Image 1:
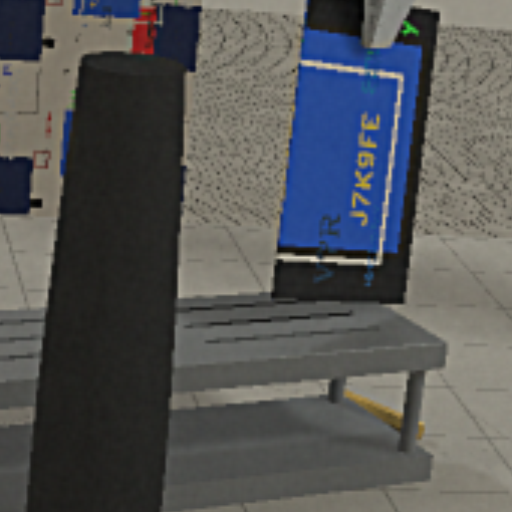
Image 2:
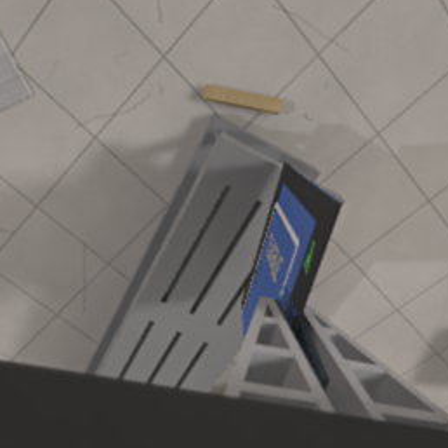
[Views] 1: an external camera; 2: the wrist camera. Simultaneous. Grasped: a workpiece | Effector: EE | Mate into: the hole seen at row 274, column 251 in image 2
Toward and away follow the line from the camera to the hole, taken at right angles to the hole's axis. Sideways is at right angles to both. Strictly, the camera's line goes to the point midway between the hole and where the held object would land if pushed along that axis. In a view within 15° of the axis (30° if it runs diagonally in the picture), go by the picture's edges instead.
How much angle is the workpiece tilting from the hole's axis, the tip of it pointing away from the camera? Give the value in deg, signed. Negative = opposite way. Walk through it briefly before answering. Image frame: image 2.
Tip at (262,235)
50 mm back along its center line: (274,279)
If it were straight, that would be at (292,311)
The difference has a component of 33.6 px towards the camera
At about 3.04 px/mm, that's 33.6 / 3.04 = 11.1 mm
Its tail end leans asin(11.1 / 50) = 13° that way, so its tip points away from the camera
=> 13
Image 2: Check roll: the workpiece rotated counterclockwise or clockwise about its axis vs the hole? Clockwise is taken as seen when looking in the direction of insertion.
Counterclockwise
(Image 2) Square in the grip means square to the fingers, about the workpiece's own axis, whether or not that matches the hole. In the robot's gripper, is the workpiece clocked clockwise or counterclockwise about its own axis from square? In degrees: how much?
Clockwise, 1 degree
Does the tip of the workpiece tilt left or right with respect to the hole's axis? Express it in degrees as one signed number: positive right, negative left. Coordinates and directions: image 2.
2
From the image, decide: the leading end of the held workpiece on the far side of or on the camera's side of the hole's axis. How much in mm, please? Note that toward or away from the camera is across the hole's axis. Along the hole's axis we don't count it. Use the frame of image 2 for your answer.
Camera's side, 17.7 mm
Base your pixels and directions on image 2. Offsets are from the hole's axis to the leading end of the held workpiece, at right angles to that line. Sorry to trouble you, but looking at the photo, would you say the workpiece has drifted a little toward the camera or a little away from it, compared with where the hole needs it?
toward
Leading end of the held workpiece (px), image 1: (339,301)
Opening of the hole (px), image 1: (294,334)
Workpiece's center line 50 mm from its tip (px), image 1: (360,127)
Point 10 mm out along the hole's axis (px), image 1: (297,300)
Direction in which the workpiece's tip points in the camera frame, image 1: [-0.12, 0.99, 0.06]
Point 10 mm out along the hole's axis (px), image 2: (255,287)
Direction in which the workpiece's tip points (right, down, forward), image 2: [0.10, -0.36, 0.93]
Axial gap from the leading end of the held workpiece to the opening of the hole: 6.2 mm
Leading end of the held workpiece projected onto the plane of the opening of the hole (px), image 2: (260,229)
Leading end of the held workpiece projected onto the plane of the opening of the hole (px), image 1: (337,322)
